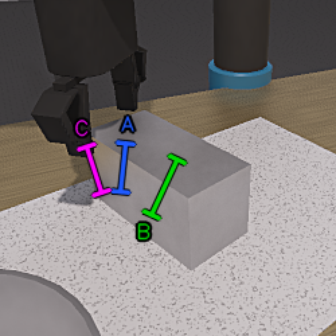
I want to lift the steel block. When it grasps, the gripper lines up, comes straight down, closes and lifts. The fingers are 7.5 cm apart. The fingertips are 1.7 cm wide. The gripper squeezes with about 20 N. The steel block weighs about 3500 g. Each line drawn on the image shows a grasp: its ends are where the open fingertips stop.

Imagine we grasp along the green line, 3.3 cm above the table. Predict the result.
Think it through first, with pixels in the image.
Open fingertips: [151, 214] and [177, 159]
Way in: a finger hits the steel block at [166, 127].
Answer: A finger hits the steel block on the way in.
